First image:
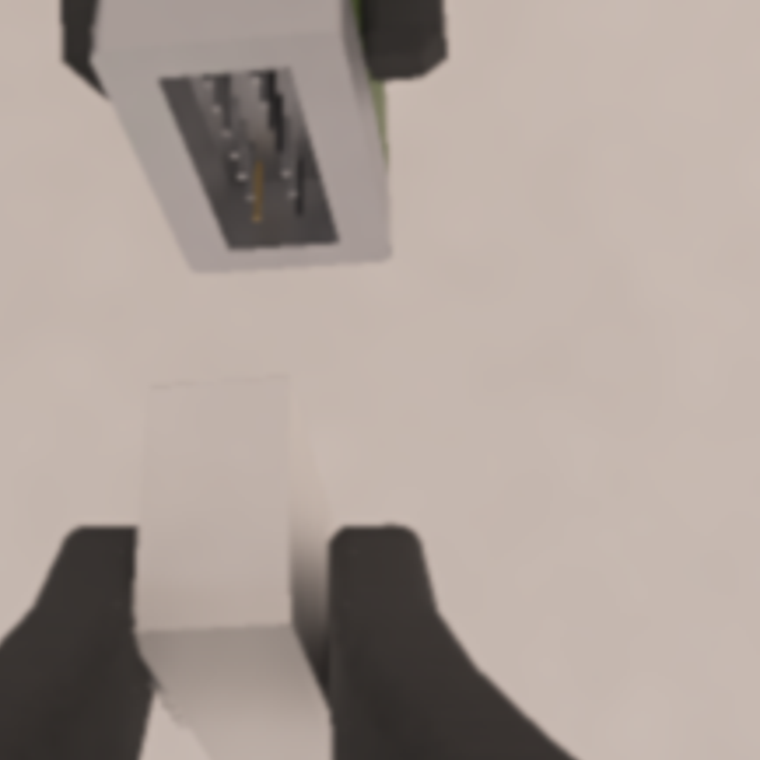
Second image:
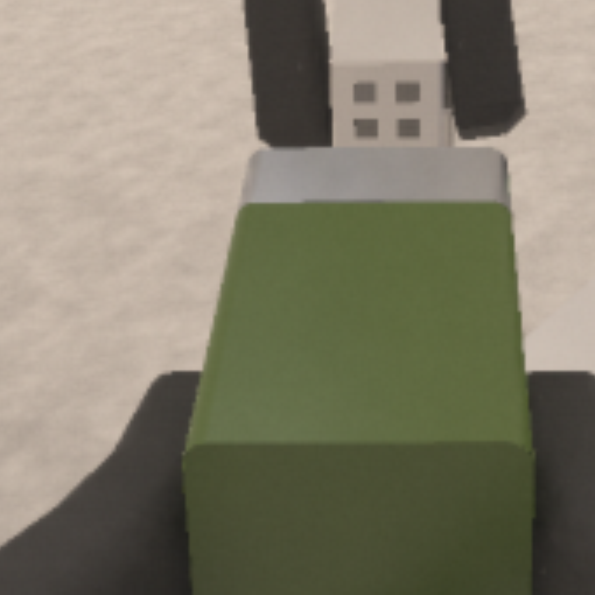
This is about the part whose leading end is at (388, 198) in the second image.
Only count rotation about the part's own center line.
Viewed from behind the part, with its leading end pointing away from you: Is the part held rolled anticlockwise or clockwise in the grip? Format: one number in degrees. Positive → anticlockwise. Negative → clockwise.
8.3
